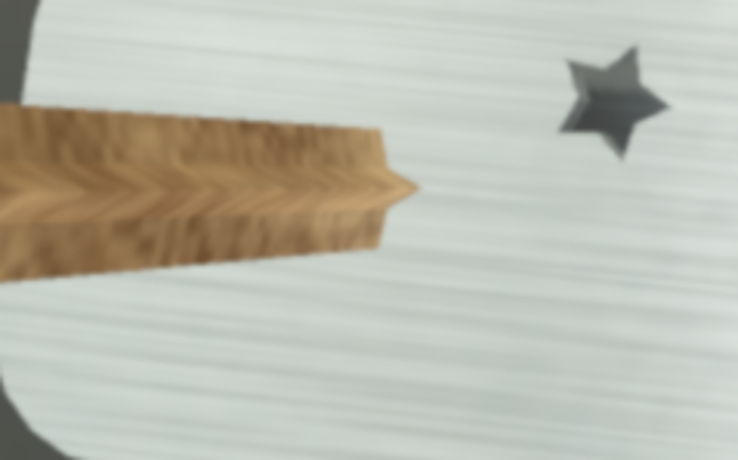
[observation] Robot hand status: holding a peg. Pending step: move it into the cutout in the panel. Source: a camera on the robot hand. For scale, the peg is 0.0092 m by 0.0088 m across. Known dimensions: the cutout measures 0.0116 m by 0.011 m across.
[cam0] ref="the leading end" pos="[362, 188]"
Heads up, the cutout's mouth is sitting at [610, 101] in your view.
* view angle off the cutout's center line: 19°
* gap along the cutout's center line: 40.5 mm
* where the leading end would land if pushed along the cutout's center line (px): [549, 196]

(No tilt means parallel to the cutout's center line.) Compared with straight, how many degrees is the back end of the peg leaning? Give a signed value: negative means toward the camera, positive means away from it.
-3°

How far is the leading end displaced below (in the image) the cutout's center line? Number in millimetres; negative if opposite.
10.0

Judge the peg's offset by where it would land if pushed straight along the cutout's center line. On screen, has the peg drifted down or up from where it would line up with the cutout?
Down

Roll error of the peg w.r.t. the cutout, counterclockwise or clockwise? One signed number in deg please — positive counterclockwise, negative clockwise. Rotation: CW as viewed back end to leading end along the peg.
6

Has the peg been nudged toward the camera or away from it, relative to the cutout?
Away from it

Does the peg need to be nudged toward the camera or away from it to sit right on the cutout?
Toward it
